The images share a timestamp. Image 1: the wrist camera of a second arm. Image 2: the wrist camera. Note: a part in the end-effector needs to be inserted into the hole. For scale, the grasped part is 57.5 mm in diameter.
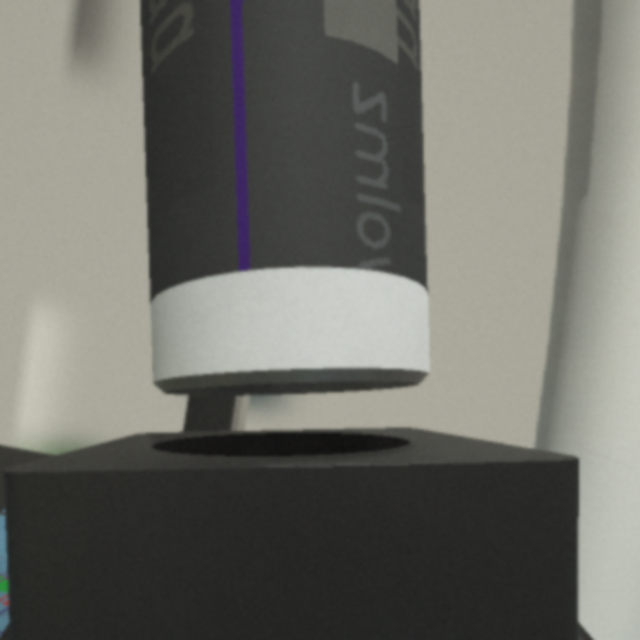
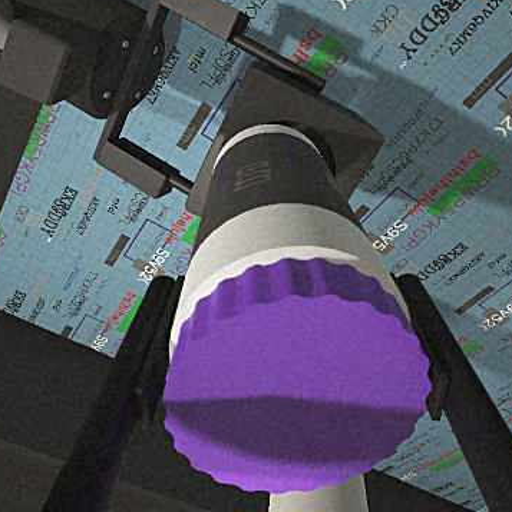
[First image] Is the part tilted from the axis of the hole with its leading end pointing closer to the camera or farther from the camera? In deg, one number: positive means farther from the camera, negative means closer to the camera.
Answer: -1
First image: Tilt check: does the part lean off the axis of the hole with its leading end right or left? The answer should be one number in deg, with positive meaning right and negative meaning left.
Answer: 1
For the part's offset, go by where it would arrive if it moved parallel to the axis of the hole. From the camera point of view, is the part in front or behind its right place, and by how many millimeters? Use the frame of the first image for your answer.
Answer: In front, 7.5 mm
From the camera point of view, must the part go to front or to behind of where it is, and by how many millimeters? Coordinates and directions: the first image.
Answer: To behind, 7.5 mm
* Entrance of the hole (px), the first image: [280, 441]
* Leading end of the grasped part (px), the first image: [289, 390]
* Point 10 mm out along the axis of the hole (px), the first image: [279, 398]
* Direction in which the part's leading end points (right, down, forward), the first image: [0.03, 1.00, 0.01]
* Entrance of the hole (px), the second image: [283, 172]
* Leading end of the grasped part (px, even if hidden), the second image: [269, 177]
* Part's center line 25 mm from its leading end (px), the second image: [272, 197]
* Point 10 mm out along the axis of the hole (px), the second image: [284, 178]
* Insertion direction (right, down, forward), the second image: [-0.07, -0.34, 0.94]
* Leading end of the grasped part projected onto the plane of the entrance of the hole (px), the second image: [269, 169]
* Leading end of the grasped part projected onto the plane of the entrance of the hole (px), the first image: [290, 444]
